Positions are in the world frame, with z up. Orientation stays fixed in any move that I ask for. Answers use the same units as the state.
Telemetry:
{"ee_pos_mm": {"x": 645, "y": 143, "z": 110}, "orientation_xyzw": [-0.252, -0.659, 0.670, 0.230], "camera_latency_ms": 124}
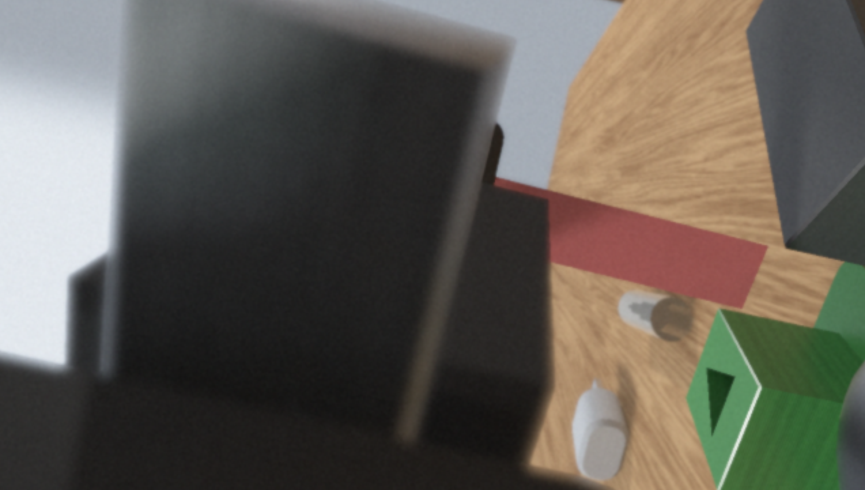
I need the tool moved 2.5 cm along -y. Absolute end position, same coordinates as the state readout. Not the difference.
{"x": 645, "y": 118, "z": 110}
